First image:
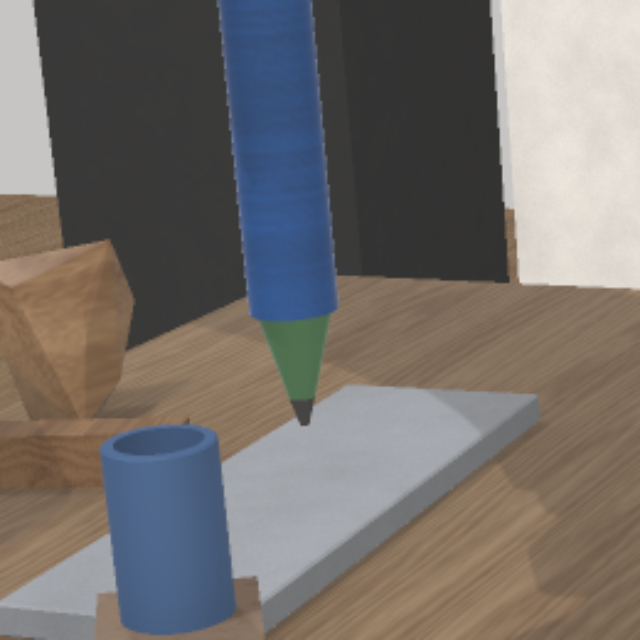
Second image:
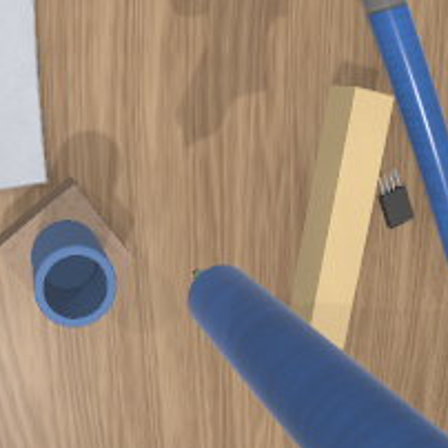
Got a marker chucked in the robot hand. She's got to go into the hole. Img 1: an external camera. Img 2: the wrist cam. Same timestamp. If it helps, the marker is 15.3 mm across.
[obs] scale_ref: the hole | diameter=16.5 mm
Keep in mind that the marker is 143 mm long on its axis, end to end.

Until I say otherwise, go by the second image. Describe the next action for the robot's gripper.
Shift the marker 30 mm left. Then push it straight in.
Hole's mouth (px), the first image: (158, 441)
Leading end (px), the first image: (304, 425)
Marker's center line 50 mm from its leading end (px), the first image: (277, 138)
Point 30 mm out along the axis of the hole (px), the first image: (140, 277)
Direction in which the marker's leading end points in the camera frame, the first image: [0.07, 0.96, 0.28]
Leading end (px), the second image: (195, 272)
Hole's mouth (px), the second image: (75, 287)
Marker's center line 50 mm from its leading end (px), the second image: (271, 348)
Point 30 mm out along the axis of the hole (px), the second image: (89, 330)
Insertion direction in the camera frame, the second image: [-0.45, -0.36, 0.82]
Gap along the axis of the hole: 5 mm
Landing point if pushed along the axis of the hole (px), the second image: (190, 267)
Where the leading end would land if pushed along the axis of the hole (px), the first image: (307, 450)
